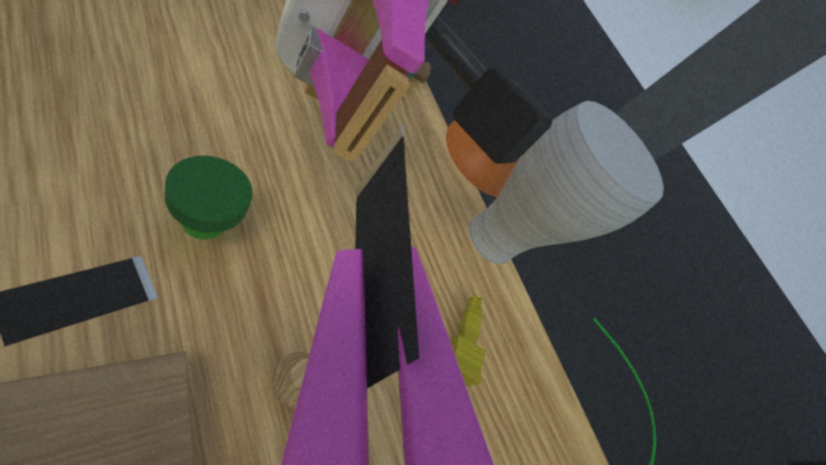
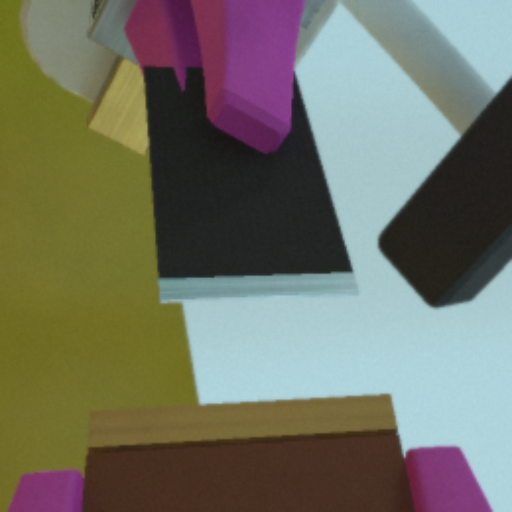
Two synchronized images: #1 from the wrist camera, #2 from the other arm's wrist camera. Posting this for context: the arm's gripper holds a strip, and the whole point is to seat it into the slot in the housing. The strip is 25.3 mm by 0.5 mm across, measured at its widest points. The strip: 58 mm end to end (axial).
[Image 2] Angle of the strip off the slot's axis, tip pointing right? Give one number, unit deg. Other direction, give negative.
4
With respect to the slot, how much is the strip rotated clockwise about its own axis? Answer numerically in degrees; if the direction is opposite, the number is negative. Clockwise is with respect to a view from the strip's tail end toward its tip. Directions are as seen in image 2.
-3
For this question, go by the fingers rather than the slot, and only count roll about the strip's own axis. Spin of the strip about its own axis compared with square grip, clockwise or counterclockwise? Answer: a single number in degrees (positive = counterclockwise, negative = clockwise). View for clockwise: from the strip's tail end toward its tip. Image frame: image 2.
-30
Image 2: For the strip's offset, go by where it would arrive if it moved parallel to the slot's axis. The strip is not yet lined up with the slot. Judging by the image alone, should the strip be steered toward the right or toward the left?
Toward the left
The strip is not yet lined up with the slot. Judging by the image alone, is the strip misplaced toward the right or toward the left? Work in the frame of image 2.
Toward the right
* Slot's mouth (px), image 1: (369, 122)
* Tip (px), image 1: (378, 159)
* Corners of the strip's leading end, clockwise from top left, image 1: (400, 126), (401, 127), (358, 187), (357, 186)
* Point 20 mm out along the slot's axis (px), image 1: (371, 165)
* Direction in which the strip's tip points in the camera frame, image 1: [-0.06, -0.81, 0.59]
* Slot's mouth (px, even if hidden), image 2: (244, 424)
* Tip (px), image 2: (261, 297)
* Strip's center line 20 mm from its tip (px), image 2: (244, 203)
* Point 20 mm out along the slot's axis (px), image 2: (237, 303)
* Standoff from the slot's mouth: 20.6 mm
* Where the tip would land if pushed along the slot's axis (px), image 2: (273, 421)
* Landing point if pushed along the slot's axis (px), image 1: (375, 114)
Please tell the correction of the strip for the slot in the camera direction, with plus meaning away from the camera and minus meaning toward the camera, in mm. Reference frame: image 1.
+2.6 mm
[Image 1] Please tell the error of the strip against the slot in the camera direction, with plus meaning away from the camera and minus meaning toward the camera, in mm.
-2.6 mm
